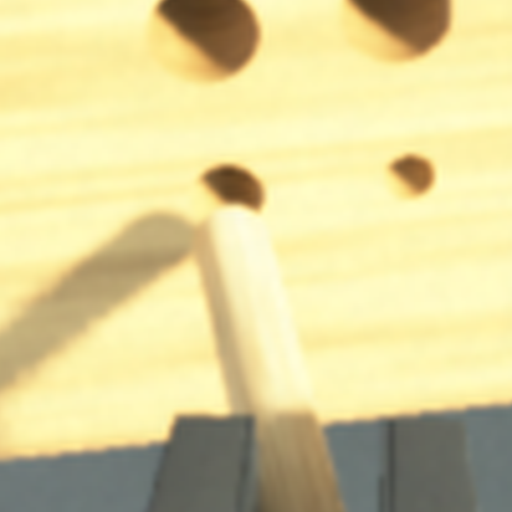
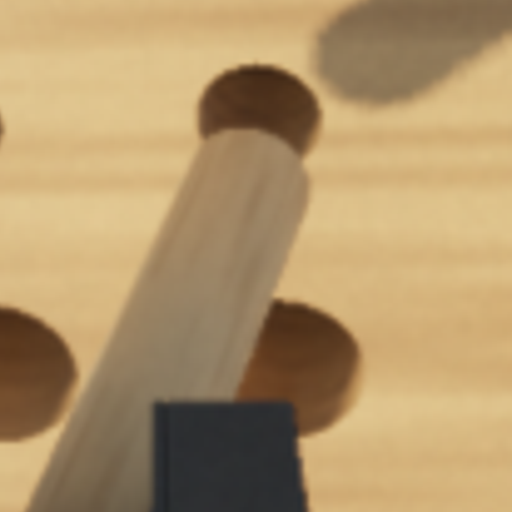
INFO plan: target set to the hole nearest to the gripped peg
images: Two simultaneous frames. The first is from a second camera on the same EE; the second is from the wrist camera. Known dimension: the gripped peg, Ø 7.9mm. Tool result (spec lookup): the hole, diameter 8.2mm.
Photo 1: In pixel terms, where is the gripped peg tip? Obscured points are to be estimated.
[229, 236]
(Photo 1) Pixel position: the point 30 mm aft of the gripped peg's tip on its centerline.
[277, 429]
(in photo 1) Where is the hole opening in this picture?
[227, 196]
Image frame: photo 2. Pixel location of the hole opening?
[259, 119]
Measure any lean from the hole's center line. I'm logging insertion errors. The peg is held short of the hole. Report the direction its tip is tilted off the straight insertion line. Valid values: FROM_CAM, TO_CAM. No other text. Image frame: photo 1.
TO_CAM
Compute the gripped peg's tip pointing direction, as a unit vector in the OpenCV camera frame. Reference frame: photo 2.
[0.22, -0.50, 0.84]
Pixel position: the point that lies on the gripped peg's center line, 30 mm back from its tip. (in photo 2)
[136, 444]
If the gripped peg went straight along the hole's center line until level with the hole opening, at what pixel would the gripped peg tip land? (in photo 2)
[259, 120]
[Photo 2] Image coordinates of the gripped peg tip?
[249, 182]
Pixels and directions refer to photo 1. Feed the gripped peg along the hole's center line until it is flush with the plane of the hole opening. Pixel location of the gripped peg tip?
[227, 196]
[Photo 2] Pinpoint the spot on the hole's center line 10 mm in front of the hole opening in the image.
[246, 201]
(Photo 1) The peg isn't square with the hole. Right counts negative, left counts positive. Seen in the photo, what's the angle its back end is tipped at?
-7°
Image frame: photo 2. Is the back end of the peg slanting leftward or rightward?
It slants leftward.
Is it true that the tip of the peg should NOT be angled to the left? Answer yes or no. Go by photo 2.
no
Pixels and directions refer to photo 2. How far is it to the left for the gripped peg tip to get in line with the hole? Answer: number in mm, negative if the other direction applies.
0.0
